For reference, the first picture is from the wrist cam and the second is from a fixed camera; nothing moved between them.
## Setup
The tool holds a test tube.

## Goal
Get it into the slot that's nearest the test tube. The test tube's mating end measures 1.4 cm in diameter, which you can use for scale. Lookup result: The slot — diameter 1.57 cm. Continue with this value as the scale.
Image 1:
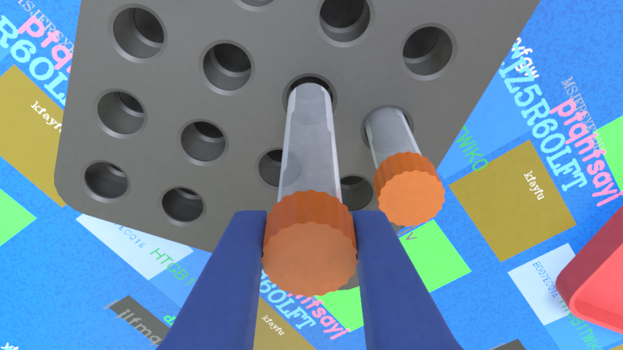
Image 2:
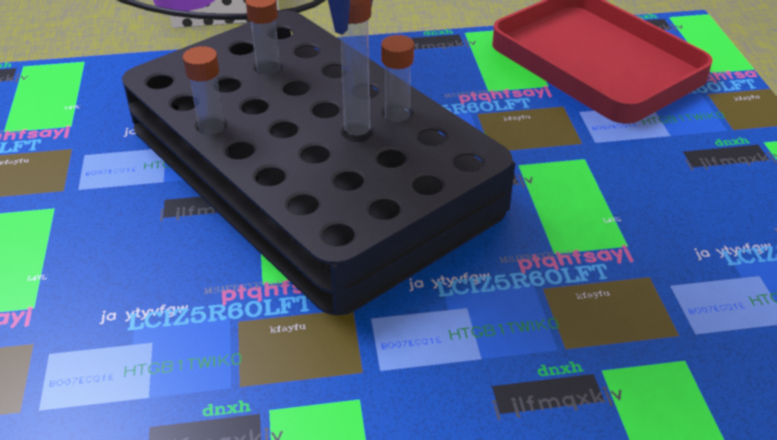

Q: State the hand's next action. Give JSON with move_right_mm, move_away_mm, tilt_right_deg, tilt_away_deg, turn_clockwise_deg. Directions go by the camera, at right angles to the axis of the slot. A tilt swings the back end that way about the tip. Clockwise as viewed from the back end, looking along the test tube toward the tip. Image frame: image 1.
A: {"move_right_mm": 0.0, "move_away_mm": 0.0, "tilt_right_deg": 0, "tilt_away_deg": 0, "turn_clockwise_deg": 0}
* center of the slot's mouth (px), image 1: (309, 100)
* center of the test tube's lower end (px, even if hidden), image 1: (309, 102)
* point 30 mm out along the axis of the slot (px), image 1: (309, 138)
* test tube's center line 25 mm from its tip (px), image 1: (309, 134)
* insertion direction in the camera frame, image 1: [0.00, -0.49, 0.87]
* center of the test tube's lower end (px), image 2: (357, 128)
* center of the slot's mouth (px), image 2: (357, 132)
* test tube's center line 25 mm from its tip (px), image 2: (356, 90)
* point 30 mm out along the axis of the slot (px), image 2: (355, 85)
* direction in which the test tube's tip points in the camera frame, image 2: [0.00, 0.74, 0.67]
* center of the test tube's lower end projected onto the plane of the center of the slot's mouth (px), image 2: (357, 132)
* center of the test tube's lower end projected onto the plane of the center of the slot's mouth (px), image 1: (309, 100)
